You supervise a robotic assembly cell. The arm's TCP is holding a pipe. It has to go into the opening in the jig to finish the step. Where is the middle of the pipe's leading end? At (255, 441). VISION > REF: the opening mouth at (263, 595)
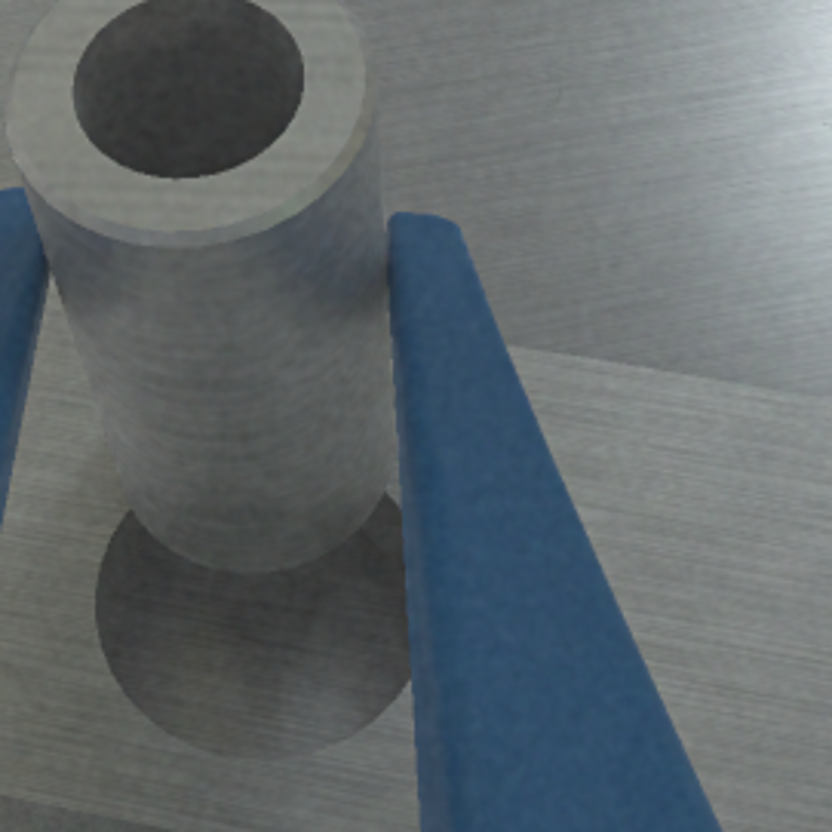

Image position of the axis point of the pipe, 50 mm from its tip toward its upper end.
(200, 146)
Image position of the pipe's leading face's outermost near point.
(265, 572)
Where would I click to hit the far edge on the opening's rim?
(252, 445)
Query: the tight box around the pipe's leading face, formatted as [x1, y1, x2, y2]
[116, 320, 395, 572]
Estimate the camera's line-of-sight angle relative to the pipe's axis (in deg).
27 deg
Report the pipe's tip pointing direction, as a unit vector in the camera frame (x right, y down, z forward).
[0.08, 0.54, 0.84]
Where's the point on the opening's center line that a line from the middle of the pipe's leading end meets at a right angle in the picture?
(262, 585)
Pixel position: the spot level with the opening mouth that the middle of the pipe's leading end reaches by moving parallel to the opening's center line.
(256, 452)
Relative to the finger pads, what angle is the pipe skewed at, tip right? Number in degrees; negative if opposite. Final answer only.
8
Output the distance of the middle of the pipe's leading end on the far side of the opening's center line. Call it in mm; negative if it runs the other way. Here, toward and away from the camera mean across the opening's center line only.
15.0
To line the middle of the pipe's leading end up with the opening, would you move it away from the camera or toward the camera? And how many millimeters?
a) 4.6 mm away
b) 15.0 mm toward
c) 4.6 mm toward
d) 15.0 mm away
b
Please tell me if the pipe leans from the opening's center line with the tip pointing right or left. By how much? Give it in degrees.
Right, 3 deg
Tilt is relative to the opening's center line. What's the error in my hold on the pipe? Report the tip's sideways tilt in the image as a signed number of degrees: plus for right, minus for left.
3°
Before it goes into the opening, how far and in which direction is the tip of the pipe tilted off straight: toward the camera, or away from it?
2° away from the camera
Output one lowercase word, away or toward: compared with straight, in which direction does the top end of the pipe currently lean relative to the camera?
toward
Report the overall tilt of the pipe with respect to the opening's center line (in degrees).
3 deg
